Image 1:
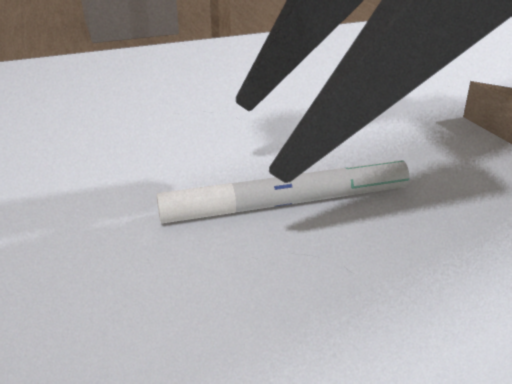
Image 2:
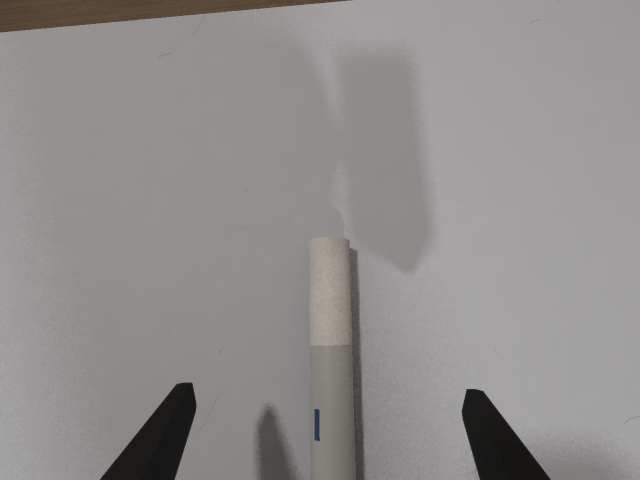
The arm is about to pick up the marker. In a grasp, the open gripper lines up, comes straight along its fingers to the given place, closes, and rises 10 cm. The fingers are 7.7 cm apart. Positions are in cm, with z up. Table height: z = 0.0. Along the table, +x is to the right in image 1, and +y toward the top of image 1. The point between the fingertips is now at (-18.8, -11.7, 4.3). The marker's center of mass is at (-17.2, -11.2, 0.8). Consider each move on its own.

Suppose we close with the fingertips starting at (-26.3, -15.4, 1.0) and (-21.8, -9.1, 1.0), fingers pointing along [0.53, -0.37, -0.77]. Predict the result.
It slips out as the fingers close.

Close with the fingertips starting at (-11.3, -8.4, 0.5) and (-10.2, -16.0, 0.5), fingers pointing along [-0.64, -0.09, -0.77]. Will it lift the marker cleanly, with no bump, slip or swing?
Yes

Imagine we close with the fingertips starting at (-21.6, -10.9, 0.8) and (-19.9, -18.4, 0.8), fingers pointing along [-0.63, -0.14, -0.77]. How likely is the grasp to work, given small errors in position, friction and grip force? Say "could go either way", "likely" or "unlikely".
likely
